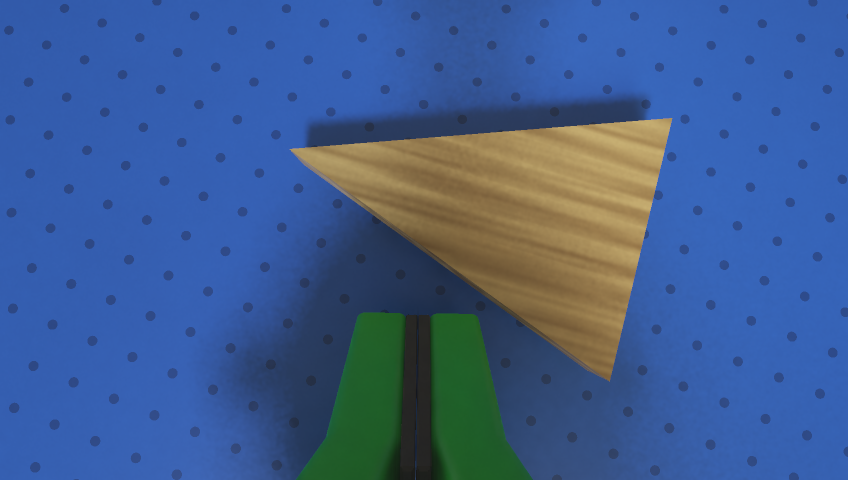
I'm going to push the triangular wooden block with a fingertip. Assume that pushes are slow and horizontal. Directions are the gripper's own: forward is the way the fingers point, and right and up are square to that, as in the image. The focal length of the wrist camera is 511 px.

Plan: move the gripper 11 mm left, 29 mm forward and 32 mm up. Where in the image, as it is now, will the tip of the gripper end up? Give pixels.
(363, 132)

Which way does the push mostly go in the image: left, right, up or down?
up

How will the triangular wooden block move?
It slides, and turns clockwise by about 30° (seen from above).
